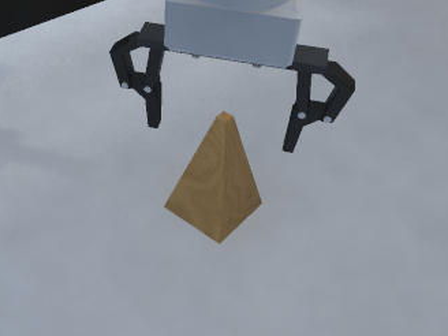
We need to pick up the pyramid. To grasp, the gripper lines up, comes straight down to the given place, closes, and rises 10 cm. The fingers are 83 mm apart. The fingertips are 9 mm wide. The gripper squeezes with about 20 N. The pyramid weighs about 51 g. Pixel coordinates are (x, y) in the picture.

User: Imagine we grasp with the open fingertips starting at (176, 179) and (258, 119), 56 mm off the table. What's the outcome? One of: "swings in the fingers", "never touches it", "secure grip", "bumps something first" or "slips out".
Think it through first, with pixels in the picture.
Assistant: Way in: clear.
The fingers overlap it by 26 mm from their tips.
Width at the pads: 21 mm
Once gripped, the pads press on it about 15° from head-on.
Weight: about 51 g
Center of mass: (216, 182), 1 mm horizontally from the middle of where it's gripped
The pads can hold that.
Answer: secure grip
